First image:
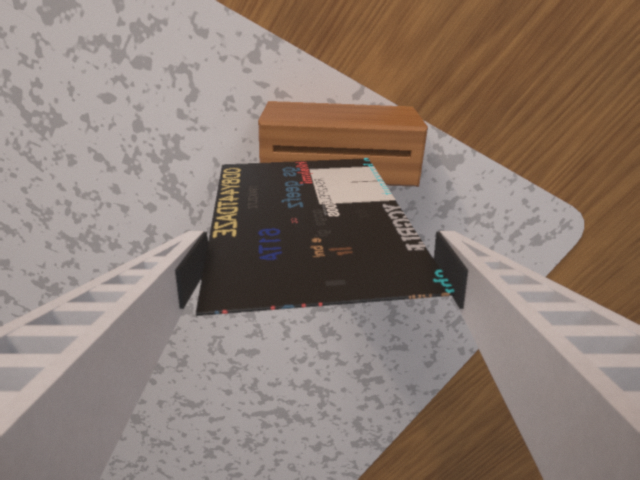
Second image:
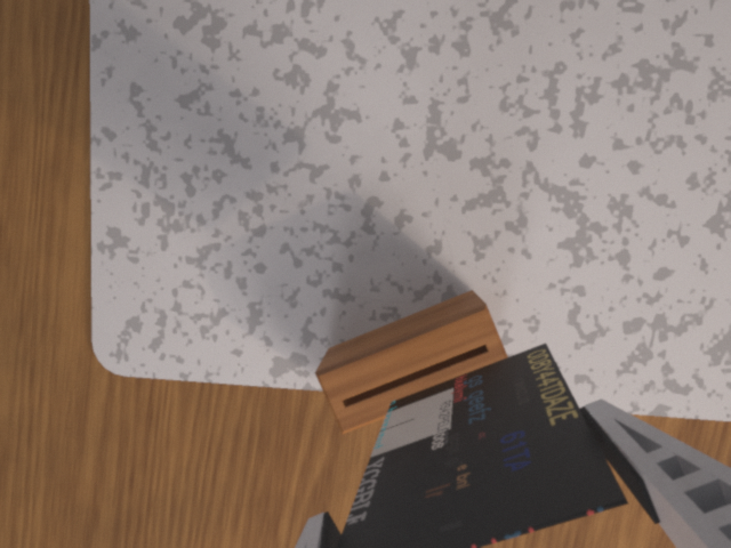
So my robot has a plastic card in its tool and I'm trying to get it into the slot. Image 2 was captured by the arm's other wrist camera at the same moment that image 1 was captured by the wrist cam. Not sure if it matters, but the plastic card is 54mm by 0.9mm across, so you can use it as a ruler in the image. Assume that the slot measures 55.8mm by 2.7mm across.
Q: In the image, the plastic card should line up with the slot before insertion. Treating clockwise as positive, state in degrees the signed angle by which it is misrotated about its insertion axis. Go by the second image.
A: -2°
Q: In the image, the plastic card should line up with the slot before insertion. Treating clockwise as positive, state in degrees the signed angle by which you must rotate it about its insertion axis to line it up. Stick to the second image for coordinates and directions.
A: +2°
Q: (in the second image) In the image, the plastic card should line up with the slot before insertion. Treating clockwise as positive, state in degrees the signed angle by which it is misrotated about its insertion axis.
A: -2°
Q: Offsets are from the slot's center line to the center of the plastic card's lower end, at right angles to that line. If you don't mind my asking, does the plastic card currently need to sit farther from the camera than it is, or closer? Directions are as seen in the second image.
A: farther
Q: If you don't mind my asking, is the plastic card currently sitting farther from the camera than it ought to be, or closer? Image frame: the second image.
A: closer
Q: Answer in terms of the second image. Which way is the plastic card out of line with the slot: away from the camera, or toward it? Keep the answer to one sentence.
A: It is out of line toward the camera.
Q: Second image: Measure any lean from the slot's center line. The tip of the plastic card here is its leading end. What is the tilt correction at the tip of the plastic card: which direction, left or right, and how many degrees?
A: Left, 8°
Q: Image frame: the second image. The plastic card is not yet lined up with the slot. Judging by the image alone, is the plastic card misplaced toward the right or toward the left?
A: Toward the right
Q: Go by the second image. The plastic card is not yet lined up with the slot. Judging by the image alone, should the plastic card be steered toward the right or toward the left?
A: Toward the left
